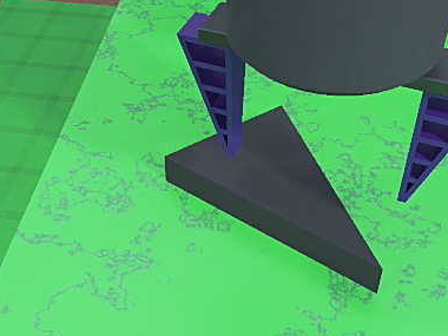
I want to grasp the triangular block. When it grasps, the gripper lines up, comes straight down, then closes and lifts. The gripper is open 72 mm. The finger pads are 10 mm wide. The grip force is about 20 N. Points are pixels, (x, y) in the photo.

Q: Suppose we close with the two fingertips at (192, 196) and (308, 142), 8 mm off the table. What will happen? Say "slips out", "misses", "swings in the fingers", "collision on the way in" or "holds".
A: holds
